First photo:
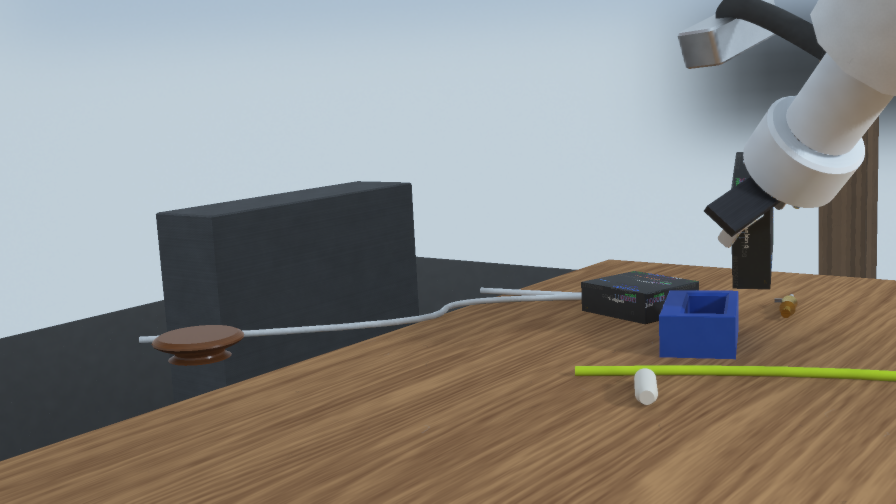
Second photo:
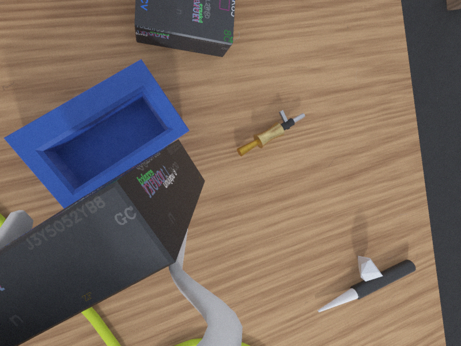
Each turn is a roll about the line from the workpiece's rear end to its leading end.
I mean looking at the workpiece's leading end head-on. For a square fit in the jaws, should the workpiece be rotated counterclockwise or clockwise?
counterclockwise
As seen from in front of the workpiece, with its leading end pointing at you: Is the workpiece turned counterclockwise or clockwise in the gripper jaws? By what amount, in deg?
clockwise, 31°
